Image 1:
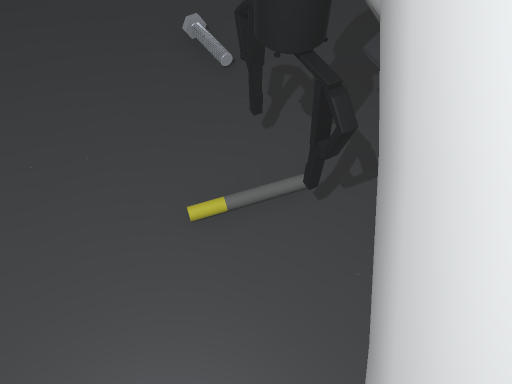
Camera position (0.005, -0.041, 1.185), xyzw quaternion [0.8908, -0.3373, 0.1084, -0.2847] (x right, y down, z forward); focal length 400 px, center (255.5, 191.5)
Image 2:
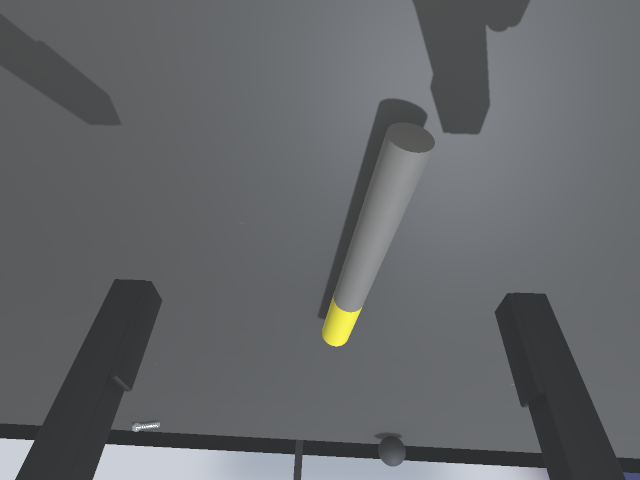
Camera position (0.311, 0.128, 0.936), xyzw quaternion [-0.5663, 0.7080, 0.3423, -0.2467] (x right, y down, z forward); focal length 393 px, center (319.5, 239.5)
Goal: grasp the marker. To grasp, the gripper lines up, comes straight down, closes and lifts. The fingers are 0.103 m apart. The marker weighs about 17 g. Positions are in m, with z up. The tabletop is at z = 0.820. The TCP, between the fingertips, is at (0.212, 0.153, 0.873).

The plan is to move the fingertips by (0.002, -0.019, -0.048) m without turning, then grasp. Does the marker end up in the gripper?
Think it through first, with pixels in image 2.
Open fingertips: (240, 172) and (522, 180)
Their height above the table: 0.005 m
Way in: clear.
The fingers overlap it by 0.011 m from their tips.
Width at the pads: 0.016 m
Once gripped, the pads press on it head-on.
Weight: about 17 g
Center of mass: (361, 264), 0.051 m horizontally from the middle of where it's gripped
The pads can hold that.
Answer: Yes

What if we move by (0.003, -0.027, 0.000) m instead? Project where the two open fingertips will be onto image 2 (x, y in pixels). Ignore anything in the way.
(235, 275) and (604, 287)

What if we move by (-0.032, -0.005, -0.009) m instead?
(222, 313) and (498, 323)
